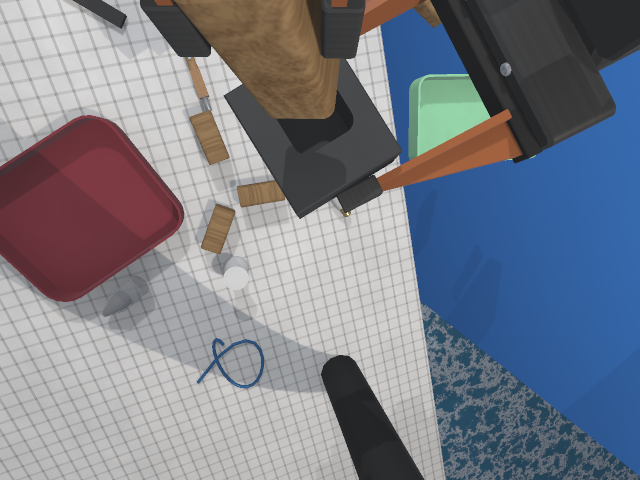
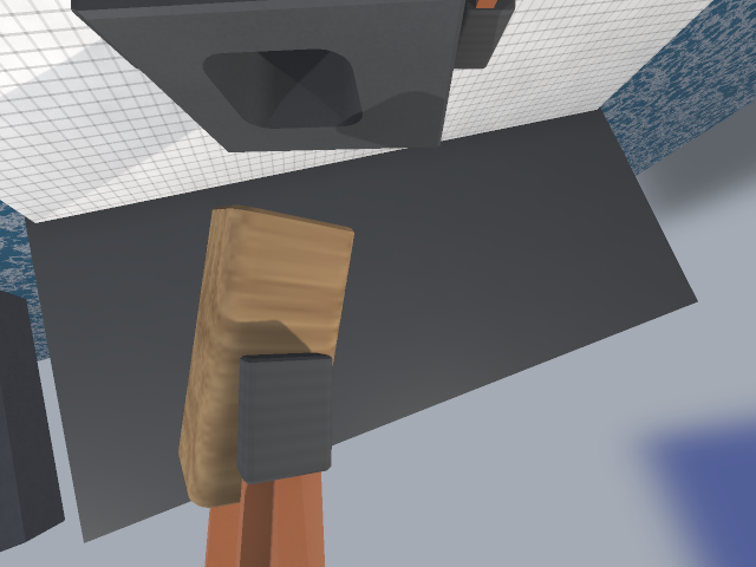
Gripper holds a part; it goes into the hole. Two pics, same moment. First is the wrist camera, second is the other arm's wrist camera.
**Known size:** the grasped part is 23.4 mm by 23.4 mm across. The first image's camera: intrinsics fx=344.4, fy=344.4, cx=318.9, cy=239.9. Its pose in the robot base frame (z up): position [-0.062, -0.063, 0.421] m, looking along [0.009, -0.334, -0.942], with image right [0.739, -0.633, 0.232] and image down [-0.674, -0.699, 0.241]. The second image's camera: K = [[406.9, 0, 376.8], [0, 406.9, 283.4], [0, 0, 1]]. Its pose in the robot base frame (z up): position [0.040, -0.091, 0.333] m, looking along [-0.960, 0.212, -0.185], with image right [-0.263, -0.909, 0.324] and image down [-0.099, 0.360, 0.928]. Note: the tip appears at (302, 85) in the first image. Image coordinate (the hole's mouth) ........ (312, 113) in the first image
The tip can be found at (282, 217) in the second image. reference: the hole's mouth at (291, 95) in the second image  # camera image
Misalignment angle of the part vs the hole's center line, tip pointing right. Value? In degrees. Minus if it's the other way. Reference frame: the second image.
7
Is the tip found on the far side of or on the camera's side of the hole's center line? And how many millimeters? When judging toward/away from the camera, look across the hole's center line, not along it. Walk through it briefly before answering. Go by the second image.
The second image: tip at (282, 217), hole at (291, 95)
The first image: tip at (302, 85), hole at (312, 113)
Let g be the gap along the axis, d the offset away from the second image's camera, and s the offset to the right in the second image
s ≈ -0.9 mm
In the second image it looks 22.2 mm out along the axis: 0.87 g + 0.49 d = 22.2
In the first image it looks -2.5 mm across the axis (right is positive): -0.99 d + 0.17 s = -2.5
Solving: g = 24.2 mm, d = 2.4 mm
=> Far side, 2.4 mm
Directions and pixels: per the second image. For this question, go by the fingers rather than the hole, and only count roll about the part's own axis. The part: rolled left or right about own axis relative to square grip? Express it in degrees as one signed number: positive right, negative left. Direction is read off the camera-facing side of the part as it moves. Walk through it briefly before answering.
Across its tip, its midline runs from (225, 205) to (332, 227)
Square in the fingers, that would run from (224, 206) to (334, 227)
So it's rolled about 6° right
=> 6
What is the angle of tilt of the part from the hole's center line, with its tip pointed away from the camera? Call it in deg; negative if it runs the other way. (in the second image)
-11
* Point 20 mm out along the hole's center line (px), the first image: (310, 91)
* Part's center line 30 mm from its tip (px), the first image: (270, 21)
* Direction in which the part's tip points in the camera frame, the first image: [0.21, 0.08, 0.97]
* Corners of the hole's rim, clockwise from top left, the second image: (189, 54), (348, 47), (365, 125), (251, 129)
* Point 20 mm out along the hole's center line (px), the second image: (288, 194)
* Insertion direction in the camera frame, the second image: [0.01, -1.00, 0.09]
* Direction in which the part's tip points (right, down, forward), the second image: [0.17, -0.98, -0.06]
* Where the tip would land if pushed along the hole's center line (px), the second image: (286, 101)
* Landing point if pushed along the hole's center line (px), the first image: (306, 112)
